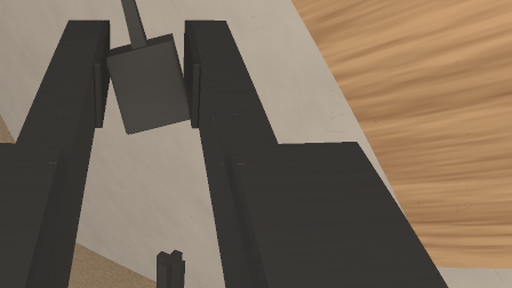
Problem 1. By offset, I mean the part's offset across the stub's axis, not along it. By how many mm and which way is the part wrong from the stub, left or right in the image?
3.6 mm left
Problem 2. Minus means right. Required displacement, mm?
-3.6 mm
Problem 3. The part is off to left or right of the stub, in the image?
Left
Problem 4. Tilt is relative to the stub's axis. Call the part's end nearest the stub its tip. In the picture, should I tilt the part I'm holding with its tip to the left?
Yes
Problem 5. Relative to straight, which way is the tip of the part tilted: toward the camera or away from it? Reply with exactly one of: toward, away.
toward
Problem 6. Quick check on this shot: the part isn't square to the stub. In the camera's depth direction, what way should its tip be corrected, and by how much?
Away from the camera, 12.0°
